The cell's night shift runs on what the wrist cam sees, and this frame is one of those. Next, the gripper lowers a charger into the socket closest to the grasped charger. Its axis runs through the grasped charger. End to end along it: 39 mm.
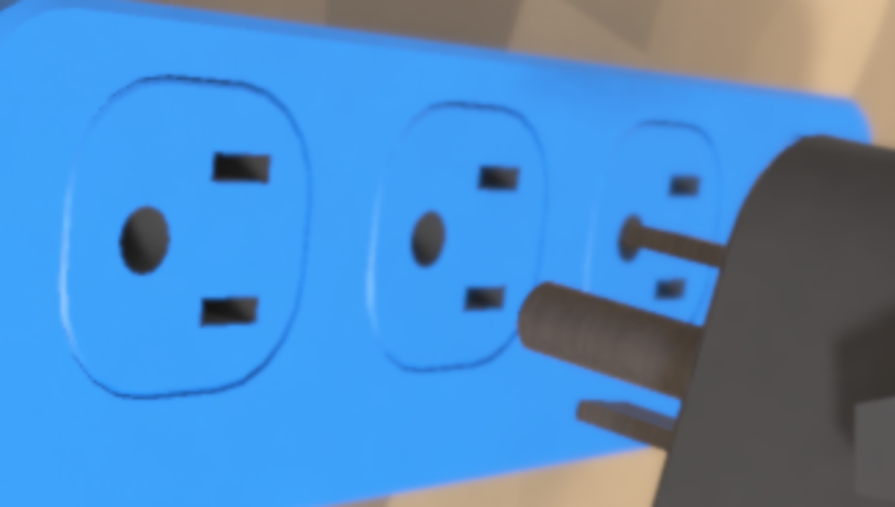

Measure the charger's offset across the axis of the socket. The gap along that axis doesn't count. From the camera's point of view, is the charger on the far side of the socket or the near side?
The near side
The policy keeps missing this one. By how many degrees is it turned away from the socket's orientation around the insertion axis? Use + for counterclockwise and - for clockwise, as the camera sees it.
-5°
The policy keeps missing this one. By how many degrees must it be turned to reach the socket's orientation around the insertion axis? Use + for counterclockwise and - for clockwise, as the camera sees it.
5°
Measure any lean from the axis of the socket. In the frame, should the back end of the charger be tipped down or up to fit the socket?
up
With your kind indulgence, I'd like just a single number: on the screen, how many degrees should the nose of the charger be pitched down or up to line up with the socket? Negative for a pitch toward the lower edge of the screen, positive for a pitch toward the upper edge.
-6°
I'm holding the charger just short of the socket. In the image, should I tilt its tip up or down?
Down
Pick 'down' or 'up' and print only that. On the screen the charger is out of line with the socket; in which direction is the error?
down
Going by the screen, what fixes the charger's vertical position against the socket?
Bring it higher
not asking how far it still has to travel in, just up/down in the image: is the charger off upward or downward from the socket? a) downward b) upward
a
